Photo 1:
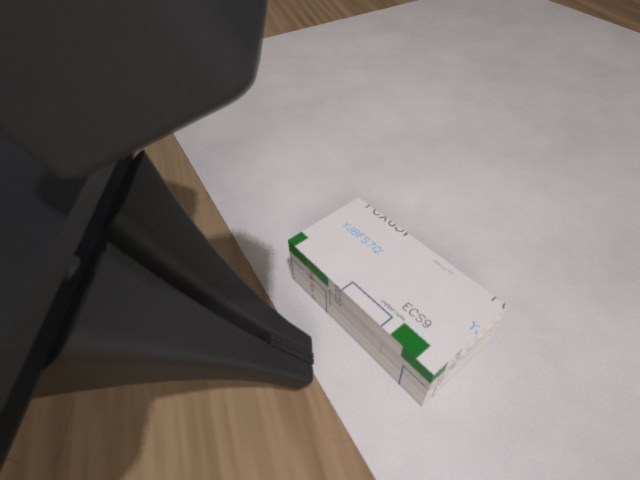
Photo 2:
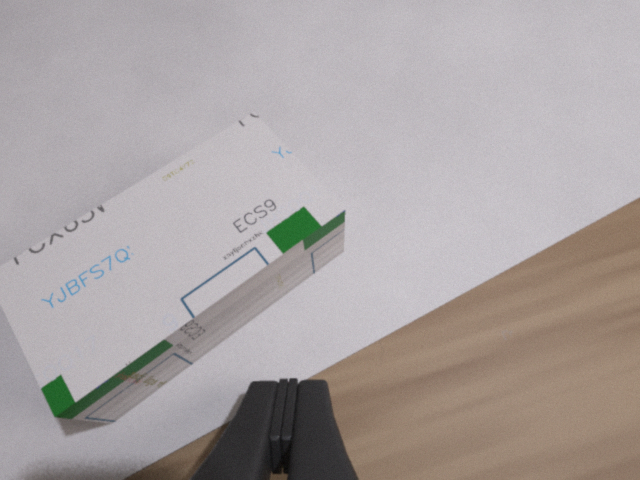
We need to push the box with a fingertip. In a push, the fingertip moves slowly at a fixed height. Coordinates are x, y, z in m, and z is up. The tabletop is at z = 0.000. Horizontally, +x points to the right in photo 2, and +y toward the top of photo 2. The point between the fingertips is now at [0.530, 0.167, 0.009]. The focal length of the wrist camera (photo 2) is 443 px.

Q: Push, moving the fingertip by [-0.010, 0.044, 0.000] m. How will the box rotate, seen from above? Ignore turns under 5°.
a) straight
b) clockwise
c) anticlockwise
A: c
